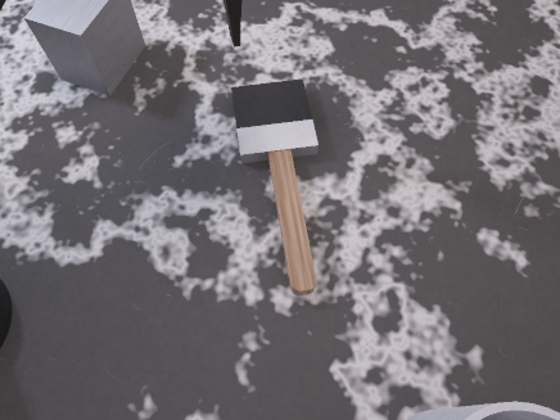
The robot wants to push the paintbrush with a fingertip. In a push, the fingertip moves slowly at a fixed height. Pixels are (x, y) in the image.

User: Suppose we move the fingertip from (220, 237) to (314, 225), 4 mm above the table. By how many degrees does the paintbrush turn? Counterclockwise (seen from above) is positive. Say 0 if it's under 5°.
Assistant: 16
